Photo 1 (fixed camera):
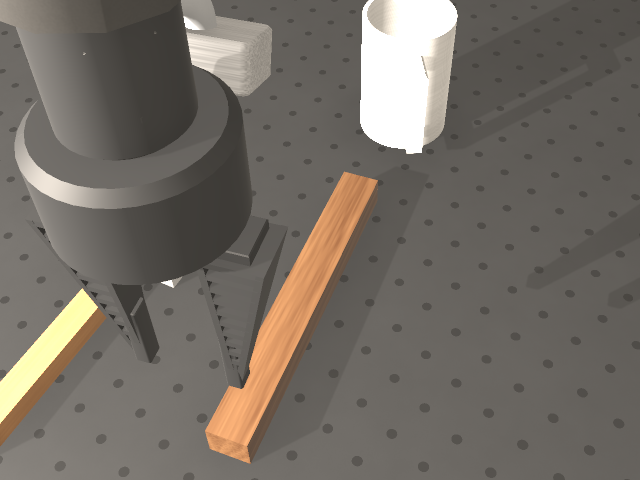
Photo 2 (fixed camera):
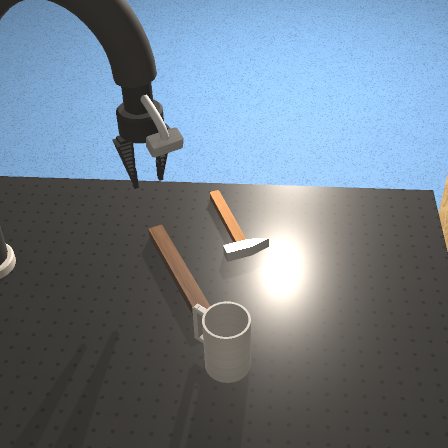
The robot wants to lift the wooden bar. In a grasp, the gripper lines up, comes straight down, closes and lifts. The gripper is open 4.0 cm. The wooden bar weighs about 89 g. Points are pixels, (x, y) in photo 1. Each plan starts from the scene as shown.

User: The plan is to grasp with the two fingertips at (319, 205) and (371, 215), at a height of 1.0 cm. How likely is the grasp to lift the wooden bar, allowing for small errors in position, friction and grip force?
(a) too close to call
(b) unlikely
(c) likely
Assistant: c

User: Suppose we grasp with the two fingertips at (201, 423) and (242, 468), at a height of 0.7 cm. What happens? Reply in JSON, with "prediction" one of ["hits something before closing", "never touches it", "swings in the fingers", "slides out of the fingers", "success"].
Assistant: {"prediction": "slides out of the fingers"}

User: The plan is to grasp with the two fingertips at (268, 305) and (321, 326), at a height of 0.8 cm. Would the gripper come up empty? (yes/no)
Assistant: no

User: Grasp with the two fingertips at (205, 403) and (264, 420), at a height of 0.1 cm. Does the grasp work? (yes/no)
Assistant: no

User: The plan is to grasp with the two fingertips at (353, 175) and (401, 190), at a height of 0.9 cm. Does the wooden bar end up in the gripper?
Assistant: No

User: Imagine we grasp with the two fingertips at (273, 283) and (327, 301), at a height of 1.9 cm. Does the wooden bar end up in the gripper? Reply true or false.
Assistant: true

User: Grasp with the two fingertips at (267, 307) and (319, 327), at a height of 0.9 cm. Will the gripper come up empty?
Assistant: No

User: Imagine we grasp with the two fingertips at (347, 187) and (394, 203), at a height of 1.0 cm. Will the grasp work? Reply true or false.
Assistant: false

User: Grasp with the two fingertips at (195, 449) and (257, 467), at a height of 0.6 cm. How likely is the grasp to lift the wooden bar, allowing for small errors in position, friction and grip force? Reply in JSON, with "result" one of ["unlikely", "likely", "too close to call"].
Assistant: {"result": "too close to call"}

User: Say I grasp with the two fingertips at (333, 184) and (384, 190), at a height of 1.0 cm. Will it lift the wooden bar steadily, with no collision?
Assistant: Yes
